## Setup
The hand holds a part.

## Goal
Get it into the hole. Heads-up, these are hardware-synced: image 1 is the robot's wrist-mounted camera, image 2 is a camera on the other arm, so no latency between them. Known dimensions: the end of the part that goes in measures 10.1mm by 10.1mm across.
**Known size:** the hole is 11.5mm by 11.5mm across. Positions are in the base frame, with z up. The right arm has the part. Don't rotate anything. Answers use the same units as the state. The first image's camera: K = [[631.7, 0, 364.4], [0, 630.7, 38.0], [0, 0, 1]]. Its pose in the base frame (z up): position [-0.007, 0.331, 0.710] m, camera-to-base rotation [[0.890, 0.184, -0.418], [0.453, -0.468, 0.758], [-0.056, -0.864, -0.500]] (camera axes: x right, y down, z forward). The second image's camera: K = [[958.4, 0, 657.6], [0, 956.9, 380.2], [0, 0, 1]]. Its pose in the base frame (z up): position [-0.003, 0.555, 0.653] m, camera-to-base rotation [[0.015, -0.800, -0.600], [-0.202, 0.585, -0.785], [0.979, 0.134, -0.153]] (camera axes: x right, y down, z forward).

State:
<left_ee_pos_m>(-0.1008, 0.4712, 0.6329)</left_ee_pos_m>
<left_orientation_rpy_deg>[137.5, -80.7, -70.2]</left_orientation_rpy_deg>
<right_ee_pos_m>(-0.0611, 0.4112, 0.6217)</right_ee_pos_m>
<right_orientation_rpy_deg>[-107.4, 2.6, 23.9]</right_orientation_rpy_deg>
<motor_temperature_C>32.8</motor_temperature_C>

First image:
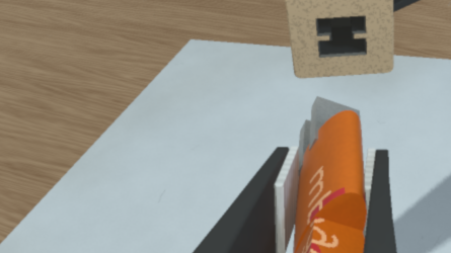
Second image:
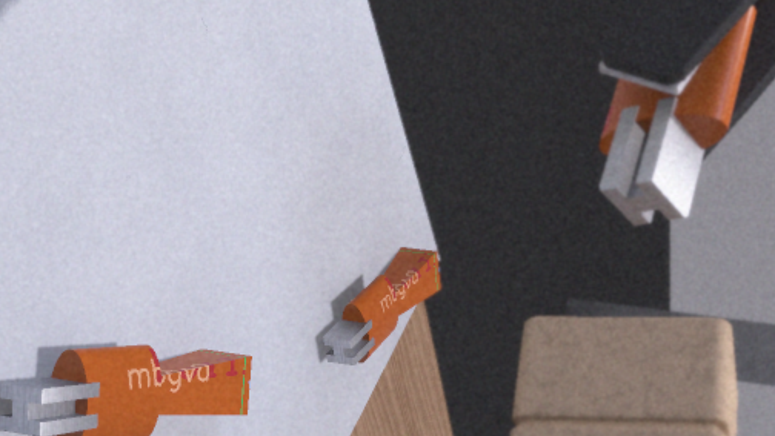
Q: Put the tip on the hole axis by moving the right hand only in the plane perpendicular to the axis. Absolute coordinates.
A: (-0.0577, 0.4130, 0.6233)
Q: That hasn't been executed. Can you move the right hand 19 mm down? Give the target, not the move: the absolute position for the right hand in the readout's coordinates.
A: (-0.0611, 0.4112, 0.6027)
